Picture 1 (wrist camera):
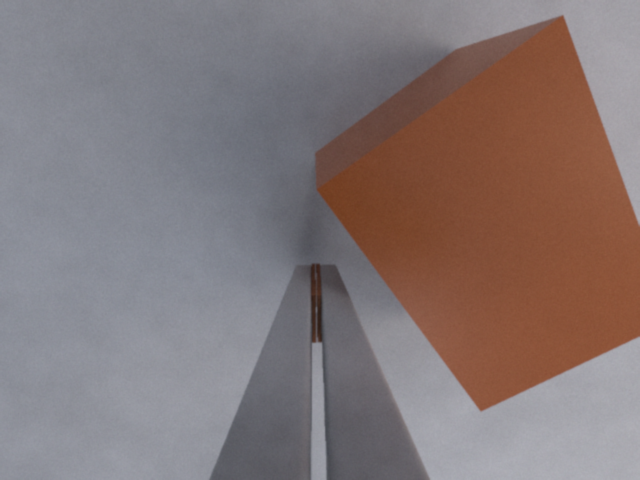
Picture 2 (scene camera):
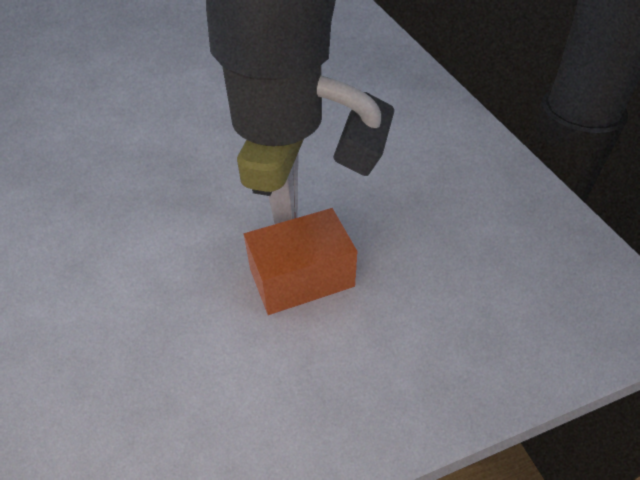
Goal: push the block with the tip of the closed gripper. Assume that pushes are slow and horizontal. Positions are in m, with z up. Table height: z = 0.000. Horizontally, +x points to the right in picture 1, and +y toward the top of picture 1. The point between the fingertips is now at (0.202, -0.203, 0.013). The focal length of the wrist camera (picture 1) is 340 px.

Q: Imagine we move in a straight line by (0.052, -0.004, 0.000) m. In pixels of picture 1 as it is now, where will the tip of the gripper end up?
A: (465, 292)

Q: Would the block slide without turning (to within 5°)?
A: No.
